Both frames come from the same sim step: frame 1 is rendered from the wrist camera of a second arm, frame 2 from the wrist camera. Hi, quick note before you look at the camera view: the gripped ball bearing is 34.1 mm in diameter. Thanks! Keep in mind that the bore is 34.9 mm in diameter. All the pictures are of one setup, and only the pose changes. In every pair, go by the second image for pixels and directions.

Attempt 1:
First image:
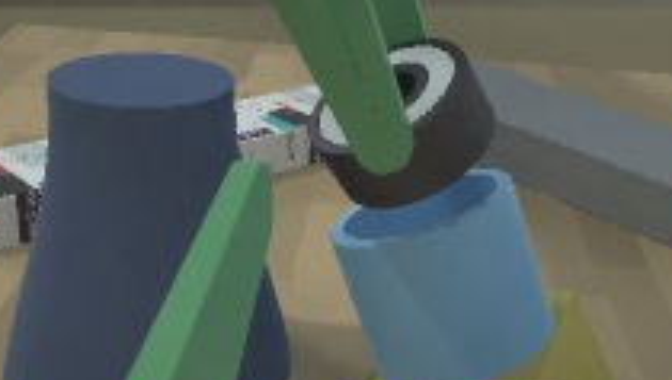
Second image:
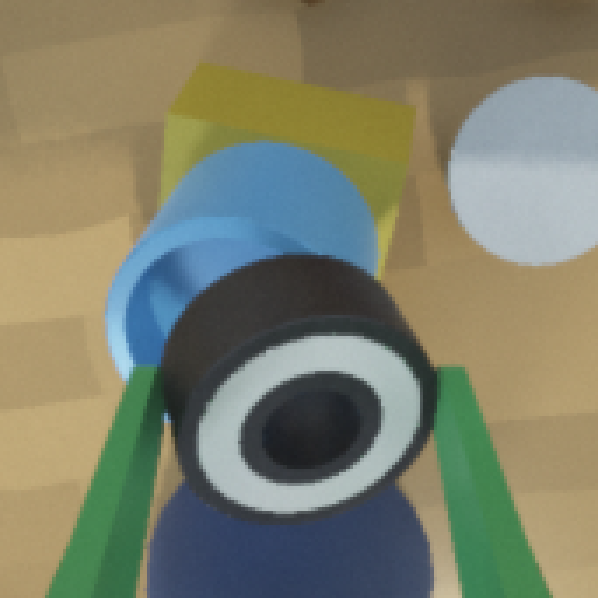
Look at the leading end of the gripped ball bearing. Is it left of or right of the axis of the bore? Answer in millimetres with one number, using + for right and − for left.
8.1

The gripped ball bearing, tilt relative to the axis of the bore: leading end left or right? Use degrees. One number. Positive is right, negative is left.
-23

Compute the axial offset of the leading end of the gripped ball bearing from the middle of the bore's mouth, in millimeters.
14.8 mm

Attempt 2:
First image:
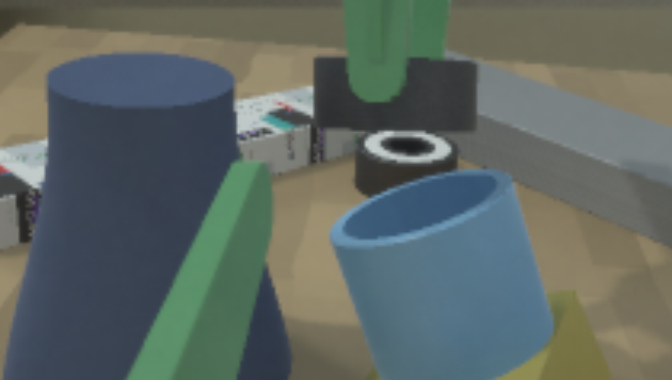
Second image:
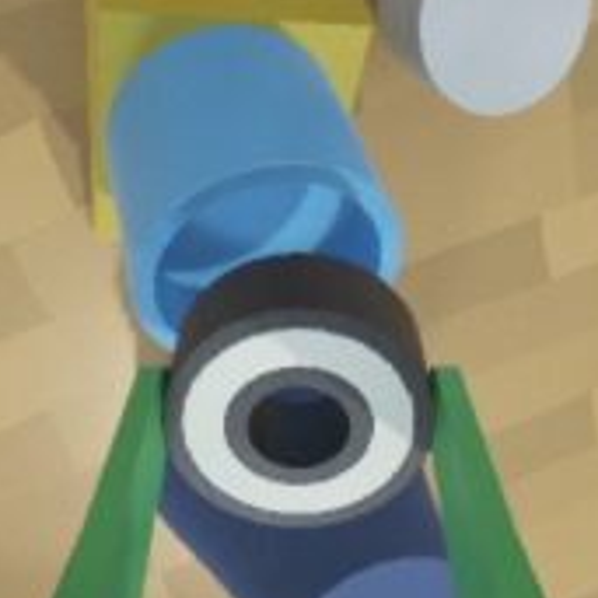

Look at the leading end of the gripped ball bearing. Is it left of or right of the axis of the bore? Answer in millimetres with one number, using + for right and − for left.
0.0

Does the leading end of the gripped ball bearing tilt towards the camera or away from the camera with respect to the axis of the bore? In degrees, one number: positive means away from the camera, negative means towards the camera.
19

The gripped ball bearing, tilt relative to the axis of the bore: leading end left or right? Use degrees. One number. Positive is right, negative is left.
10

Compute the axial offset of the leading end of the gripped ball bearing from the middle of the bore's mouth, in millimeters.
17.5 mm
